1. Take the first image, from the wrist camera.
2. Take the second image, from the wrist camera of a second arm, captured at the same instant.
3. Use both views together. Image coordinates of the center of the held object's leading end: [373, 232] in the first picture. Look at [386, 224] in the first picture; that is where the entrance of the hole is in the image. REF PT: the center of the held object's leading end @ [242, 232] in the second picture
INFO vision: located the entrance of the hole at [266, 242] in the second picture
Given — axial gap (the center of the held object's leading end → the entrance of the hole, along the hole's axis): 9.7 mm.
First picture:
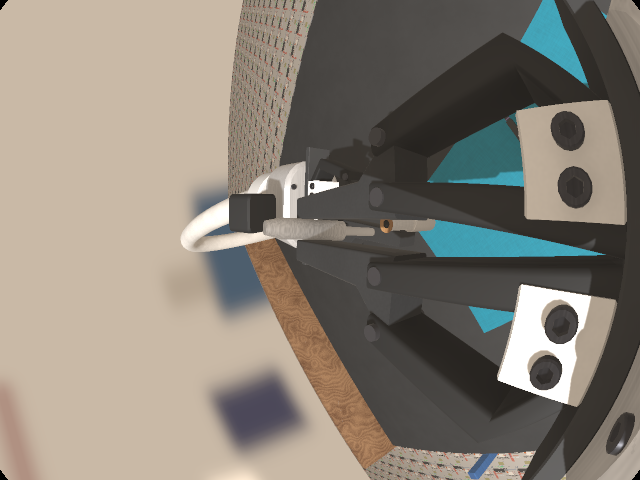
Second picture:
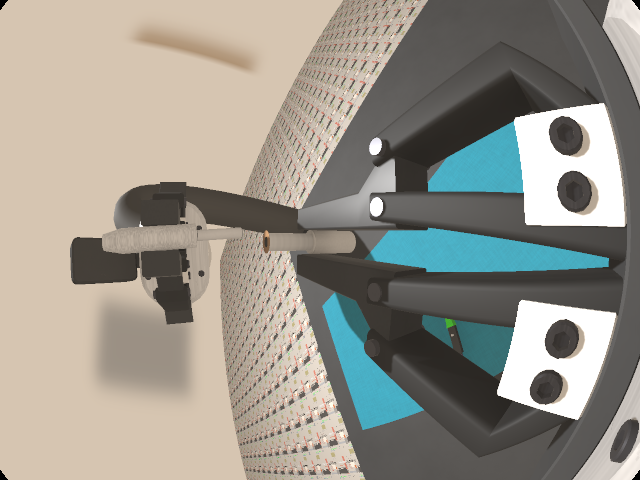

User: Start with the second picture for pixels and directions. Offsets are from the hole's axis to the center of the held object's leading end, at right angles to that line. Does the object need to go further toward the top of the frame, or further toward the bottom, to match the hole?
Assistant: Further toward the bottom
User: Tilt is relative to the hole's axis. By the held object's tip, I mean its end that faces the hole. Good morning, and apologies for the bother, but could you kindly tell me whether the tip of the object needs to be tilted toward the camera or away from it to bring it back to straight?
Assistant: Toward
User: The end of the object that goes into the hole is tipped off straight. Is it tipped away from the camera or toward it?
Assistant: away
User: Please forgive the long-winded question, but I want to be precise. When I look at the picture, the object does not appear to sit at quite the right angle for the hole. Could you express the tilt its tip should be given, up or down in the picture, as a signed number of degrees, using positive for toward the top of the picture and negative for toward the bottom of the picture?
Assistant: -4.1°
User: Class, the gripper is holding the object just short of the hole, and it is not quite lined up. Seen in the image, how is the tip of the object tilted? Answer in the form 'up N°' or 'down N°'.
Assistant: up 4.1°
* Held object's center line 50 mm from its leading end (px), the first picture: [270, 227]
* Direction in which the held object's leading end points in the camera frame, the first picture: [0.89, 0.02, 0.45]
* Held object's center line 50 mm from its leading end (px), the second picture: [110, 242]
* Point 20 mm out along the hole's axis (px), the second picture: [215, 241]
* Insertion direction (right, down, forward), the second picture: [0.87, 0.00, 0.50]
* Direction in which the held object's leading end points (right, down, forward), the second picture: [0.81, -0.07, 0.59]
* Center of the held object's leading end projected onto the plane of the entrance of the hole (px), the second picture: [265, 232]
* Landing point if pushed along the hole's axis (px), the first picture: [386, 231]
